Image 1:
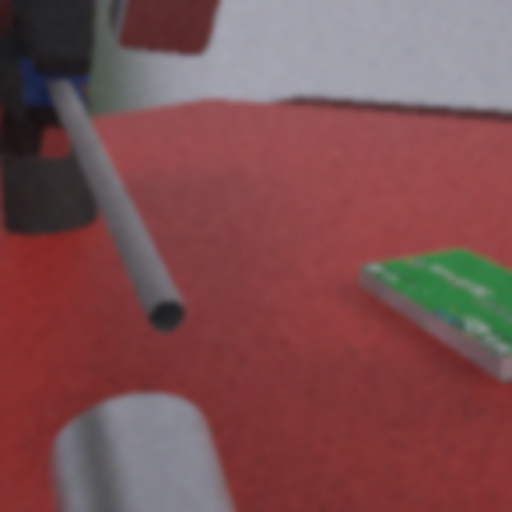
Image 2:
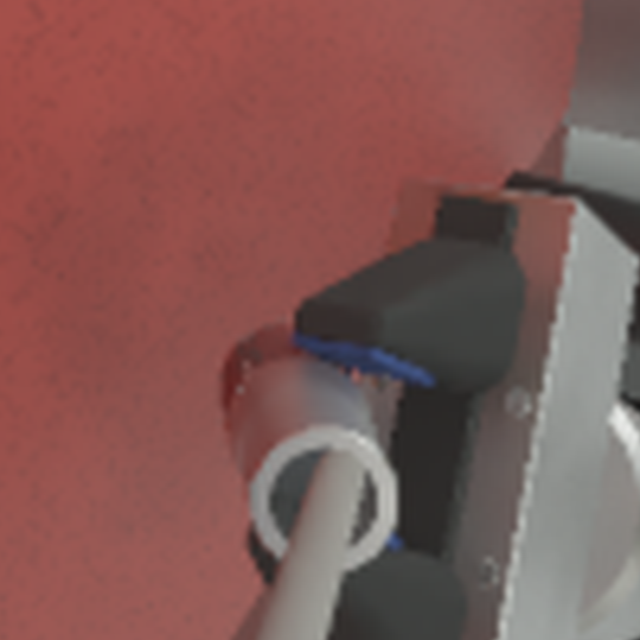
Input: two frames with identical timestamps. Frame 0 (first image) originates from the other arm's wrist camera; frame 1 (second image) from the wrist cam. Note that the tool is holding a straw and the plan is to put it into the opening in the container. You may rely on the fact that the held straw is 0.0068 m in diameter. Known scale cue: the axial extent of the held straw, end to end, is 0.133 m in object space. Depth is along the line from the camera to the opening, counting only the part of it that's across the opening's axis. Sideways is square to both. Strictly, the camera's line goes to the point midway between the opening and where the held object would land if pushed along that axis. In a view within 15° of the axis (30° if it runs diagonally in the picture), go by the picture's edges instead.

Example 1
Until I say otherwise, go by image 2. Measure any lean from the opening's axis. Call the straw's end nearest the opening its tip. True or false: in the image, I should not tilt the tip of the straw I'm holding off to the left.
False

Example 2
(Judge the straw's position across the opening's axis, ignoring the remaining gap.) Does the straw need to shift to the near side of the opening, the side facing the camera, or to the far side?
far

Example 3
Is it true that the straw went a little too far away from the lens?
No

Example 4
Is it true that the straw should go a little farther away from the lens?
Yes
